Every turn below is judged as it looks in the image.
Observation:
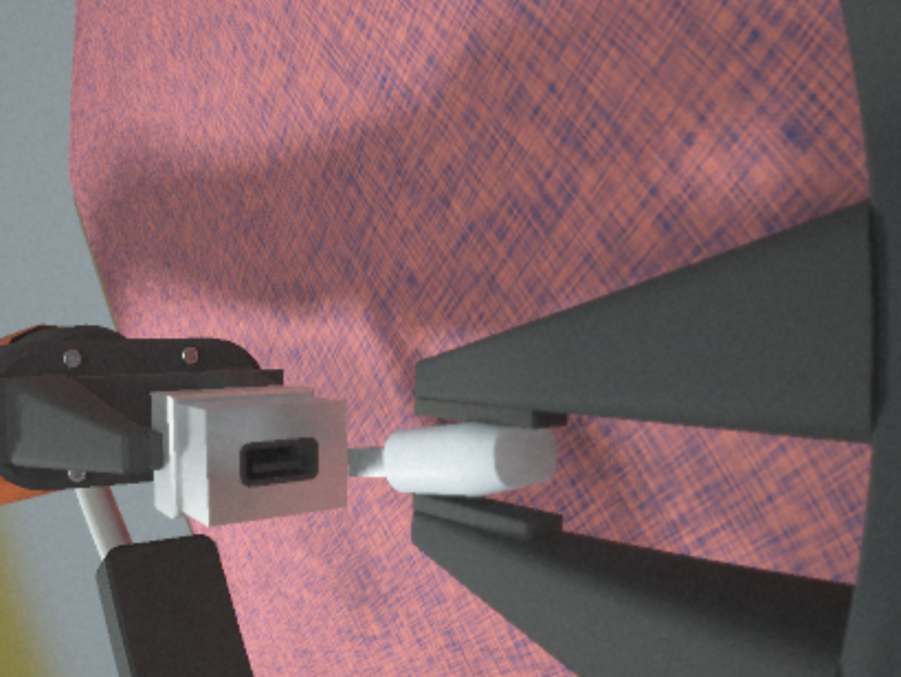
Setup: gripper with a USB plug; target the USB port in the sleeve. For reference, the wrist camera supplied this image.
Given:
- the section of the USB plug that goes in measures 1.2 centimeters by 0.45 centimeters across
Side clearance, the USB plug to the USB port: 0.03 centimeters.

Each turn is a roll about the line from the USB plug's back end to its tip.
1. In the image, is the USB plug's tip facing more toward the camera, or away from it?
away
